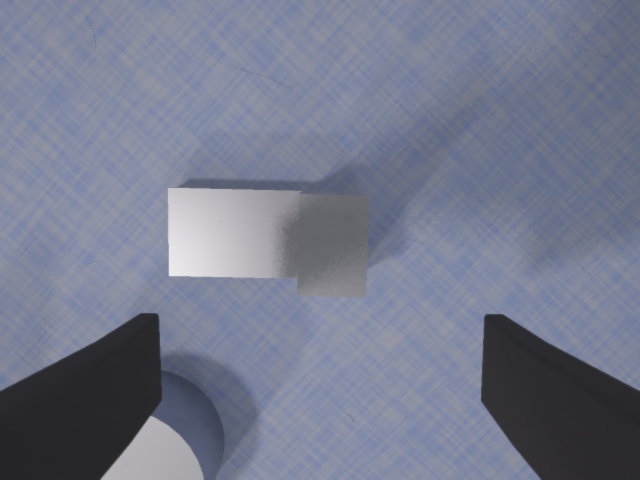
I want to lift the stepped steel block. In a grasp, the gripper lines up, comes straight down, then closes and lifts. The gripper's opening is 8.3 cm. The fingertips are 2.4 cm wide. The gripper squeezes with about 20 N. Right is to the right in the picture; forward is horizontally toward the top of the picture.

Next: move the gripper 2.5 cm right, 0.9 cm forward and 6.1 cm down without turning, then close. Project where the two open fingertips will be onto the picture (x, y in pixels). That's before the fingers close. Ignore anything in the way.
(275, 277) and (500, 278)

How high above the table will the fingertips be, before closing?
2.4 cm

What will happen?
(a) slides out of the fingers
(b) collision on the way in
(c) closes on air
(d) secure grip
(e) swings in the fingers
d
